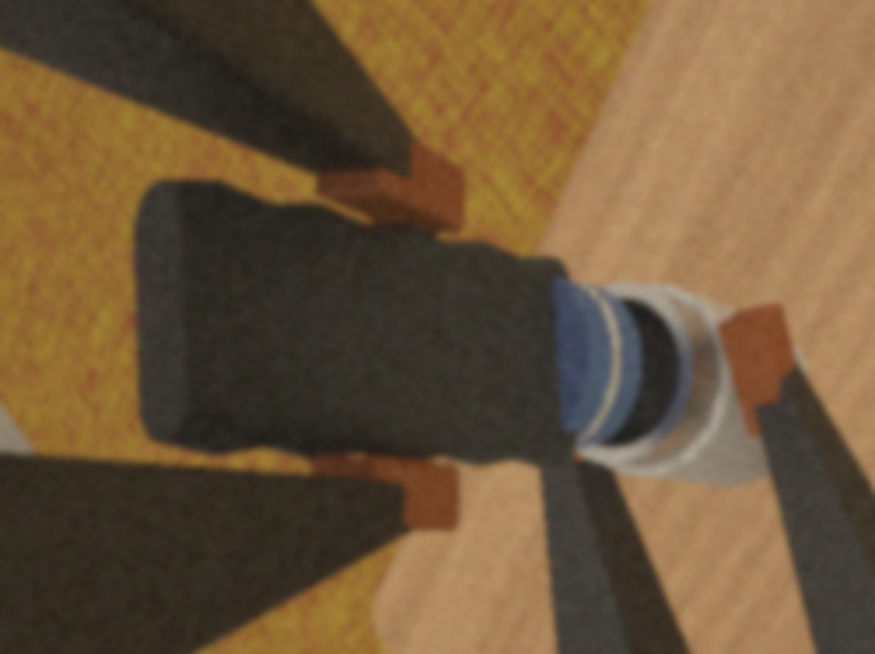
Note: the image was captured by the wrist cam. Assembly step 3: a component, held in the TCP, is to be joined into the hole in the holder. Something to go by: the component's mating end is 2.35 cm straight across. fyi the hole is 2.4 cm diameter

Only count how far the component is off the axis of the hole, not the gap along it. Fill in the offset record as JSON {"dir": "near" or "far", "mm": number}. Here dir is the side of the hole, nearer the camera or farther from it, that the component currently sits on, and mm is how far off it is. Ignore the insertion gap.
{"dir": "near", "mm": 5}
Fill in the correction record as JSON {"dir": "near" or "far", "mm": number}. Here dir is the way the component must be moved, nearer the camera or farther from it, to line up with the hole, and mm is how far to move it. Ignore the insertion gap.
{"dir": "far", "mm": 5}
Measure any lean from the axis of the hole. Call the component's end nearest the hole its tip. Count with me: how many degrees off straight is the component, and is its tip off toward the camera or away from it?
9.5 degrees, toward the camera.
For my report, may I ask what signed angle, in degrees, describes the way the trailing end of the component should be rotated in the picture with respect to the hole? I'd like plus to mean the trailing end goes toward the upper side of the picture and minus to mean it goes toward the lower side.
+4.3°
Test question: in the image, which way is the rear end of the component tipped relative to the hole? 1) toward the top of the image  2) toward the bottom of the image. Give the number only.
2
